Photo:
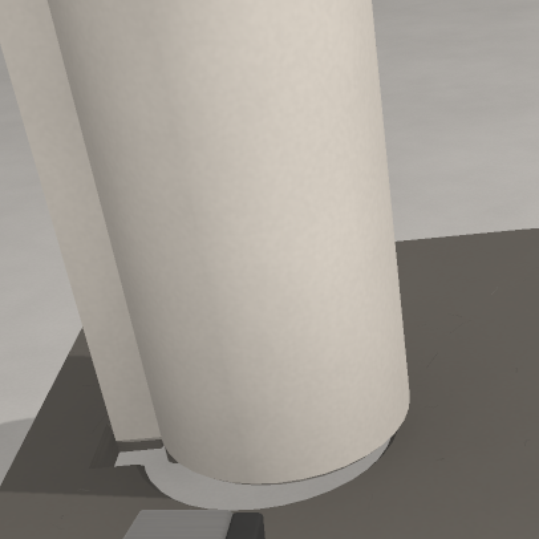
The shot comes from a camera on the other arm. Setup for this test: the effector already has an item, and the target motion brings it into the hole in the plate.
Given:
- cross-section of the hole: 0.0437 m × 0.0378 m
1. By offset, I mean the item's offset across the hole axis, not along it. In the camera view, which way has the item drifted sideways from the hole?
To the right
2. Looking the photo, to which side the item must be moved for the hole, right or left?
Left
